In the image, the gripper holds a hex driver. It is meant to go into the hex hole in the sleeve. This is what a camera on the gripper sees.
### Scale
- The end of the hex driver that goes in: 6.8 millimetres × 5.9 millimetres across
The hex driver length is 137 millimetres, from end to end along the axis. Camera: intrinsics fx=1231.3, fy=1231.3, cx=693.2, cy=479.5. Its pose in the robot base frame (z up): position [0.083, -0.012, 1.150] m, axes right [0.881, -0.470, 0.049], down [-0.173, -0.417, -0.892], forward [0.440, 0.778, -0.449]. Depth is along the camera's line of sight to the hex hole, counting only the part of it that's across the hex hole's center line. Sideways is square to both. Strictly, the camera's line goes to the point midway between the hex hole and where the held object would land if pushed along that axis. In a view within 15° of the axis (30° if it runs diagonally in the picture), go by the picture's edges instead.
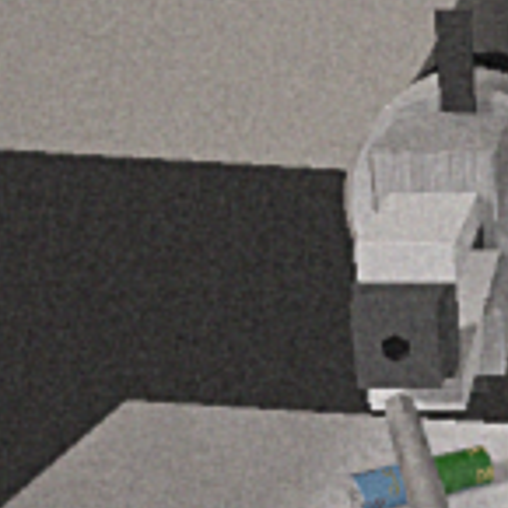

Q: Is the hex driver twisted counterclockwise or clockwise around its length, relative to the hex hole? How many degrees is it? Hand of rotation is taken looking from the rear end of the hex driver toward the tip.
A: Unclear from this view: somewhere between 20 deg clockwise and 10 deg counterclockwise. I'd look again from closer, or from another side.
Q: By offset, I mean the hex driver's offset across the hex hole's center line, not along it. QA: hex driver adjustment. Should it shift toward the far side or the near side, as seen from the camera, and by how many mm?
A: Near side, 1.8 mm
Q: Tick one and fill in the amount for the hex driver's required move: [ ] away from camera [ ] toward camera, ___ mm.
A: Toward camera, 1.8 mm
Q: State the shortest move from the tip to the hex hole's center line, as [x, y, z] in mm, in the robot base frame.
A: [-3.8, 1.8, 3.8]
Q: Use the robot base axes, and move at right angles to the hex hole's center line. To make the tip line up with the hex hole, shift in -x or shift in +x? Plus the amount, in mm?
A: -x, 3.8 mm
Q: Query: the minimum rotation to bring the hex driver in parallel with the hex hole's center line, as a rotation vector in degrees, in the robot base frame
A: [-4, 2, -16]
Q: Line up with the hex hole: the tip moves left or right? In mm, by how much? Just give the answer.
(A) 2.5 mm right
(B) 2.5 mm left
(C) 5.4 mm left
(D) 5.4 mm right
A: C
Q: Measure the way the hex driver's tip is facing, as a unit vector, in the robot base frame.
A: [0.15, 0.99, 0.06]
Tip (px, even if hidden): [399, 405]
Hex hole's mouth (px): [396, 348]
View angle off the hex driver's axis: 28 deg
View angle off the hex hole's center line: 22 deg
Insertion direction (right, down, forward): [-0.06, -0.43, 0.90]
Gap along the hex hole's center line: 24.5 mm
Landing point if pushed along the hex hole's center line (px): [415, 365]
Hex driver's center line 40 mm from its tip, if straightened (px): [364, 489]
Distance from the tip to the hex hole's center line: 5.7 mm
